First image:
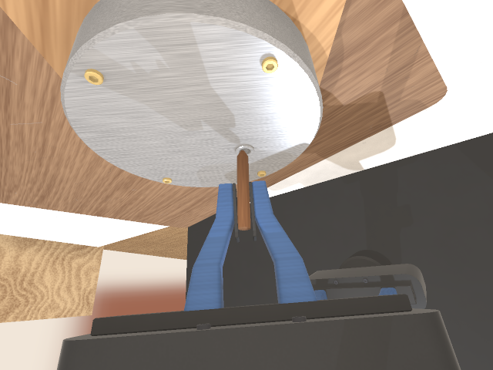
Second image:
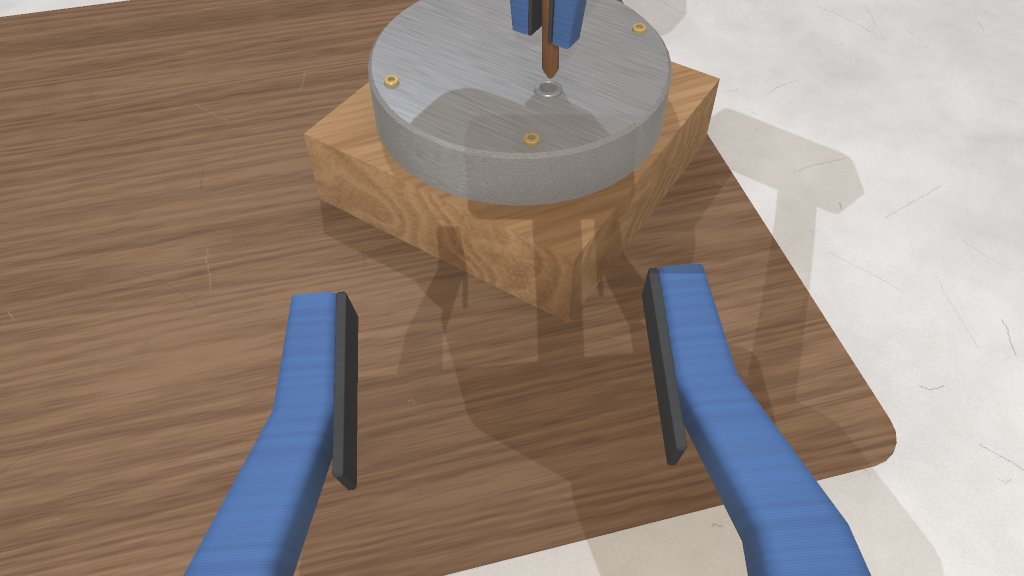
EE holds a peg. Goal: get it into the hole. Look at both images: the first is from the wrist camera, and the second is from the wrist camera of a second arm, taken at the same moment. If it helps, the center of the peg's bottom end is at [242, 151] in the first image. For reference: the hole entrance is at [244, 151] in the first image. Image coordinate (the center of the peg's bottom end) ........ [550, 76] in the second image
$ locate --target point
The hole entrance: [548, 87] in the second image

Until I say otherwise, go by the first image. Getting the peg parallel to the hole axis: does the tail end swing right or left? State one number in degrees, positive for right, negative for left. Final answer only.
2
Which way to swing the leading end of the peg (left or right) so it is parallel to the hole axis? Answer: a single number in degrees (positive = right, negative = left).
-2
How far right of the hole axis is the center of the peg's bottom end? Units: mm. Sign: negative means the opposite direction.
-1.3
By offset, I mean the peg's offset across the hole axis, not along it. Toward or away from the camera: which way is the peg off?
Toward the camera
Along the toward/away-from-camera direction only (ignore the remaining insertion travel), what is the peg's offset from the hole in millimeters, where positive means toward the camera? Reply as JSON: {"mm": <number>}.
{"mm": 3.7}
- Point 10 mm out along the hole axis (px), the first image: [246, 167]
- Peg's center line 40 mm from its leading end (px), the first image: [244, 223]
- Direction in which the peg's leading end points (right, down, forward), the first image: [-0.03, -0.90, 0.43]
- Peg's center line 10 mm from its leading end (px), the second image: [550, 53]
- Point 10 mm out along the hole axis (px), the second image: [549, 64]
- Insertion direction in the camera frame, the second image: [0.00, 0.64, 0.77]
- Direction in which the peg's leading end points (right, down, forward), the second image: [0.03, 0.66, 0.75]
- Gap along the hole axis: 1.8 mm
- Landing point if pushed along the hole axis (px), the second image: [550, 80]
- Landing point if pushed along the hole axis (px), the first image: [242, 148]
